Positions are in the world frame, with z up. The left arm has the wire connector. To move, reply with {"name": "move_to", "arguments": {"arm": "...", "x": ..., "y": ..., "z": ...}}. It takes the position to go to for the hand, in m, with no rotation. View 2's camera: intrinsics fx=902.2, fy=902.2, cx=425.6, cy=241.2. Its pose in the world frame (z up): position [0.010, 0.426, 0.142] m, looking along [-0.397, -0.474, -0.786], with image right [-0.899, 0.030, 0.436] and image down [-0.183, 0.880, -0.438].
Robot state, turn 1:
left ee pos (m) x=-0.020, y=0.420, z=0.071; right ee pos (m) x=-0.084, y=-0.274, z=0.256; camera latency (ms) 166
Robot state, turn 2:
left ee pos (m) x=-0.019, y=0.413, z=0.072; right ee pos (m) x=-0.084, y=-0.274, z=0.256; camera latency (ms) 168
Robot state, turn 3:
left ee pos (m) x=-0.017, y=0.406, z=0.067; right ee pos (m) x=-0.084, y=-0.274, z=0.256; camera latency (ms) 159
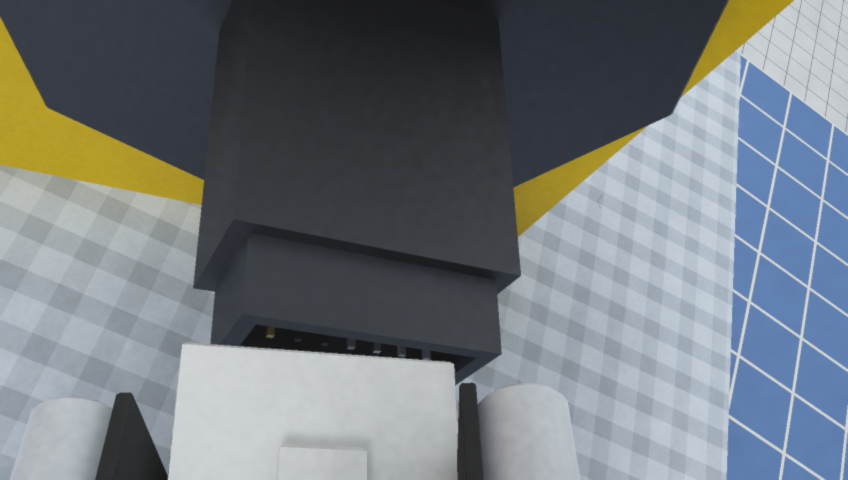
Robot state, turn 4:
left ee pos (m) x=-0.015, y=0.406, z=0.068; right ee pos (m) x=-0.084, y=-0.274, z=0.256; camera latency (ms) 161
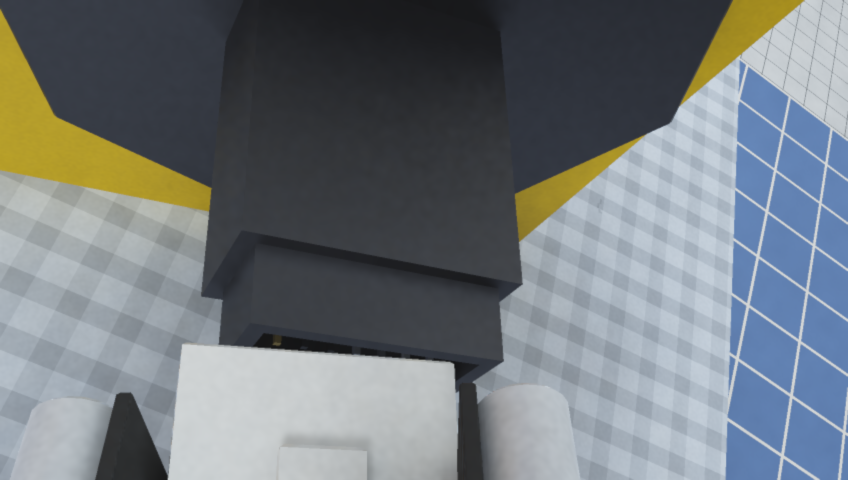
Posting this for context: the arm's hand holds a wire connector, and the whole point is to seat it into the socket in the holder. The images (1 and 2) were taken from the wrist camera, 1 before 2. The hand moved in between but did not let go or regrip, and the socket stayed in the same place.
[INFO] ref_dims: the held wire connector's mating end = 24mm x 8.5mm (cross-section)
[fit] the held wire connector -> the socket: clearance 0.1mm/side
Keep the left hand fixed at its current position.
{"name": "move_to", "arguments": {"arm": "left", "x": -0.015, "y": 0.406, "z": 0.068}}
